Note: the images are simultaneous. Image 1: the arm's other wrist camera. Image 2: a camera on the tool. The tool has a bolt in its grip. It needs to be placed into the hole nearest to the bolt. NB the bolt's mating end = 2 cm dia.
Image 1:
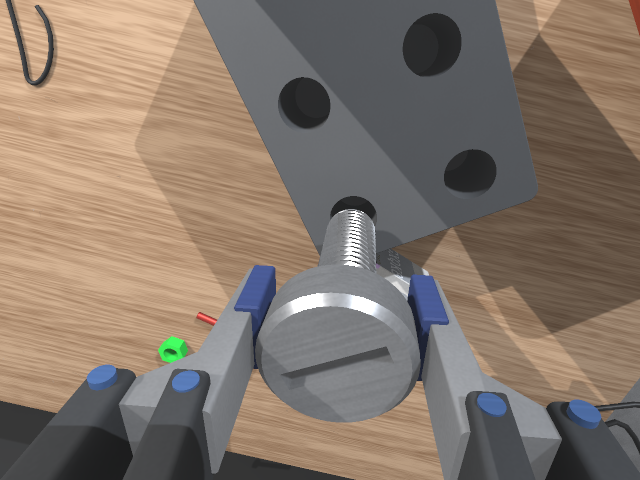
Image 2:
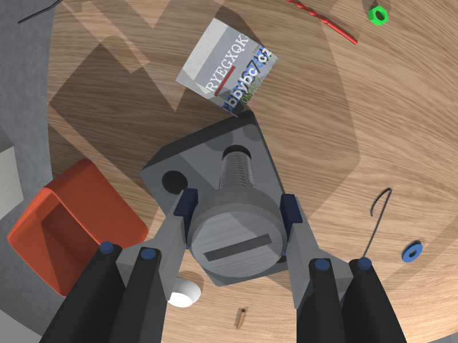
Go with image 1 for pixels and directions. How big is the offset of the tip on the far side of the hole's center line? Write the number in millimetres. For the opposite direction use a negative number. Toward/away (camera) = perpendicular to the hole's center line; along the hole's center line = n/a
0.5
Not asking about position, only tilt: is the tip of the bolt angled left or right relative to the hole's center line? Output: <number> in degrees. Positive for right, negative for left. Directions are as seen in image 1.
1
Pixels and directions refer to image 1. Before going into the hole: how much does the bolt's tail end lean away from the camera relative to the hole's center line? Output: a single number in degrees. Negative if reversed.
0
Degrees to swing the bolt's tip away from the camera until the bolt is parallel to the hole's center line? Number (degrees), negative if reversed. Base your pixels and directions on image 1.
0
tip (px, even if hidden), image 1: [351, 230]
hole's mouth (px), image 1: [353, 218]
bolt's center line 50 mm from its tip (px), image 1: [343, 299]
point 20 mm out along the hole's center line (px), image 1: [352, 237]
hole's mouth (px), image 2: [236, 158]
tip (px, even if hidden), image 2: [237, 164]
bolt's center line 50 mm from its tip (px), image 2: [237, 207]
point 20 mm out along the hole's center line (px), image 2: [235, 170]
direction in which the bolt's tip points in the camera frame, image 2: [0.03, -0.42, 0.91]
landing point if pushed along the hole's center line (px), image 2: [237, 158]
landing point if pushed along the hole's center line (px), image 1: [351, 219]
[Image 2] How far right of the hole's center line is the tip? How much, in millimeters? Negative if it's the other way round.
0.6
